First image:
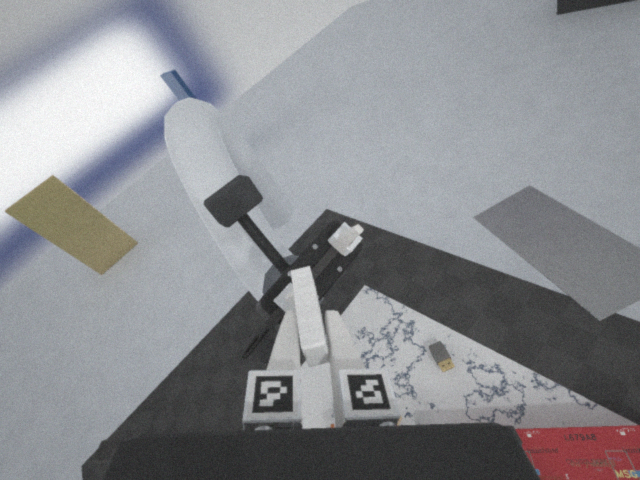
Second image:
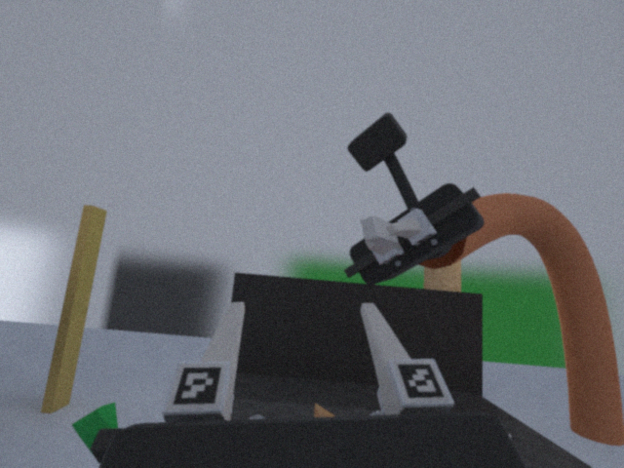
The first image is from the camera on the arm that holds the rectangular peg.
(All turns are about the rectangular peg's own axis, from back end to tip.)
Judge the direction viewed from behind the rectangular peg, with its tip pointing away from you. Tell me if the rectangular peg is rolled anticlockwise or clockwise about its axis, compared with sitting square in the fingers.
Anticlockwise
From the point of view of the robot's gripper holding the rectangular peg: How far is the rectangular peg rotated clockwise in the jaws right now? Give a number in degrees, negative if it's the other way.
-16
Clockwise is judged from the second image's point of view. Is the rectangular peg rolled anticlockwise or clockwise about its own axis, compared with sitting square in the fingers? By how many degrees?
Clockwise, 16°
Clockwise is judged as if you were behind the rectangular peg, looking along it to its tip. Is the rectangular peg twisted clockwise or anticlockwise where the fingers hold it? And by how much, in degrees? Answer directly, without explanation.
Anticlockwise, 16°
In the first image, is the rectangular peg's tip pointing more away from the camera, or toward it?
Away
